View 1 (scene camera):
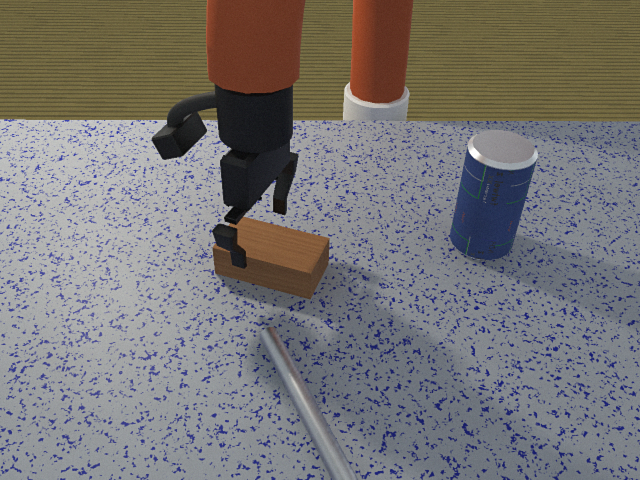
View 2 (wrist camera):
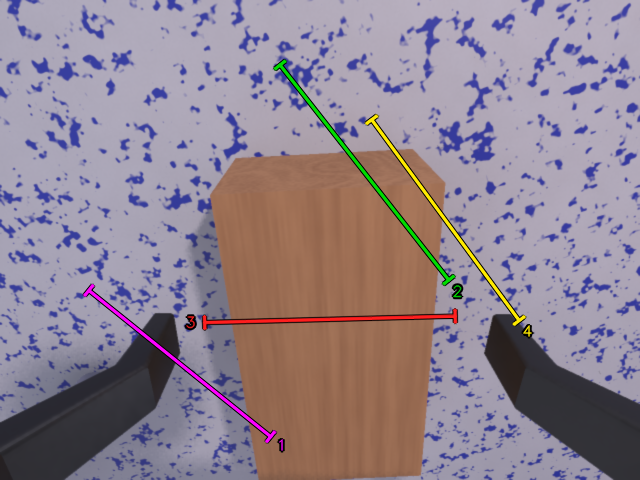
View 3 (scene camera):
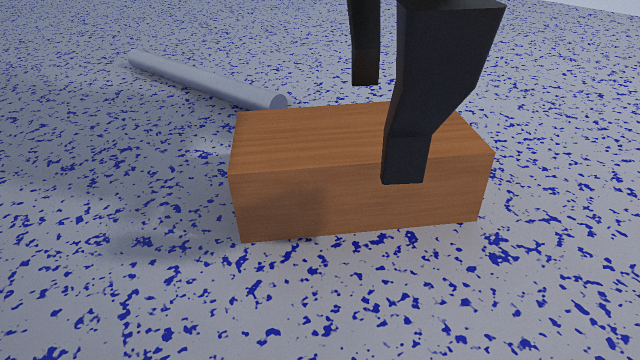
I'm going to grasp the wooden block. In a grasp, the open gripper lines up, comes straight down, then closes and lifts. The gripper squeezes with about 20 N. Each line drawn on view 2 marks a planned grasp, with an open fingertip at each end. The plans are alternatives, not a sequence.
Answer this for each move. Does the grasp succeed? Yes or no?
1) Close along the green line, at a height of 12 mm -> No
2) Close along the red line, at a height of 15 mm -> Yes
